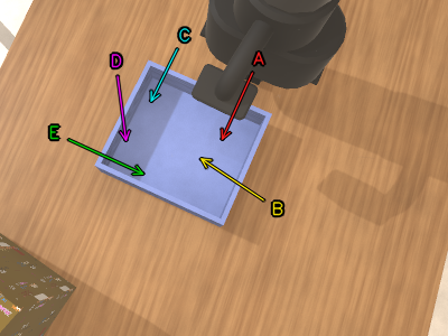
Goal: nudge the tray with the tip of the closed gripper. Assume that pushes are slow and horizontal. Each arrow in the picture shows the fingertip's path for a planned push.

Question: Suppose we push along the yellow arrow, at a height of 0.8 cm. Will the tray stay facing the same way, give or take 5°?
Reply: Yes
